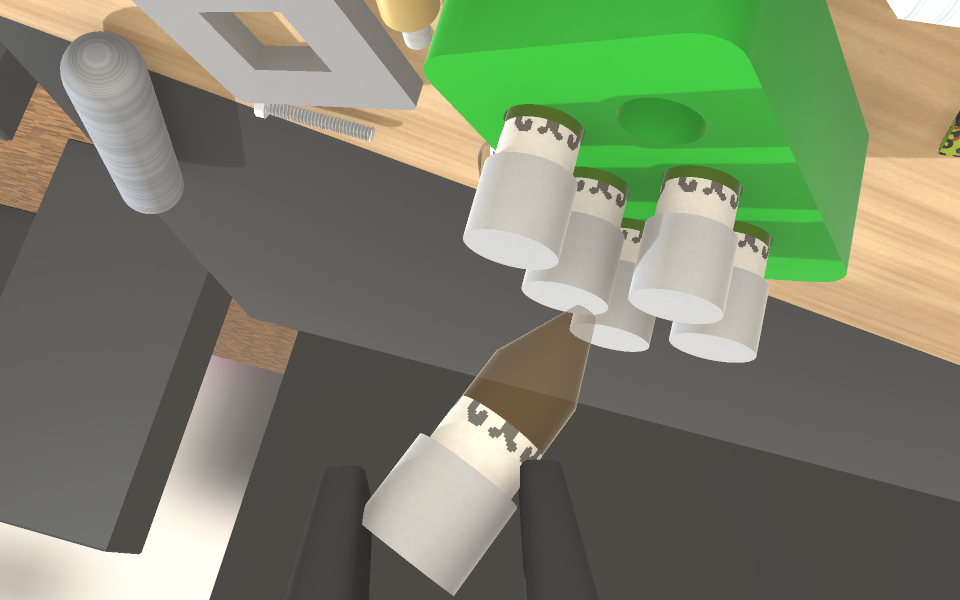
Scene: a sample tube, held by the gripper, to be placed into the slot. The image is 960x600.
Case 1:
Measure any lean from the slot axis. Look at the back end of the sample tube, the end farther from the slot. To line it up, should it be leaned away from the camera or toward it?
Away
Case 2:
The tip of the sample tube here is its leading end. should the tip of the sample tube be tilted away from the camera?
no
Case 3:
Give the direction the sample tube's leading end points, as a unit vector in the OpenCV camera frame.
[0.60, -0.76, 0.24]
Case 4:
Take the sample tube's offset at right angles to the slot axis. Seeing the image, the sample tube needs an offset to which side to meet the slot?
The right
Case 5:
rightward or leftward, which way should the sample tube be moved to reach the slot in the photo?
rightward
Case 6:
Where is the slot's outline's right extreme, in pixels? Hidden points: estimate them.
(705, 131)
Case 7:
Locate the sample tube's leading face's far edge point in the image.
(585, 316)
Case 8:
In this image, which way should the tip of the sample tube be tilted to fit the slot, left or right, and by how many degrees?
Left, 22 degrees
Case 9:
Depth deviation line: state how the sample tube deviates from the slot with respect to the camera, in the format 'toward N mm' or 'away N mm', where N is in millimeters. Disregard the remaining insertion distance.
toward 8.1 mm
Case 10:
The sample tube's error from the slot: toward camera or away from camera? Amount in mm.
Toward camera, 8.1 mm.
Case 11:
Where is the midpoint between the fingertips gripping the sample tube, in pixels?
(444, 484)
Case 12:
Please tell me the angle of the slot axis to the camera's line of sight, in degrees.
61°
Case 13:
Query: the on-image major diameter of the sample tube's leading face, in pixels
24 px
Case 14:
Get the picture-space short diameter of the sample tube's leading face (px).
7 px
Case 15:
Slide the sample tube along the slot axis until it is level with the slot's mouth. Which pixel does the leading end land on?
(640, 89)
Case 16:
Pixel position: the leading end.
(586, 312)
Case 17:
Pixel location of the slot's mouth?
(660, 122)
